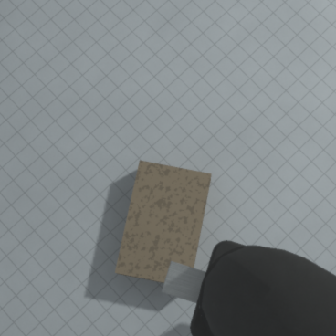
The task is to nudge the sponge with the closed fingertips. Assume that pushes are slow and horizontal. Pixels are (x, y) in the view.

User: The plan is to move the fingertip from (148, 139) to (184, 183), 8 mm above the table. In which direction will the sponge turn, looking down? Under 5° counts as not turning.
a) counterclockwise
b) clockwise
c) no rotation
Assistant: b
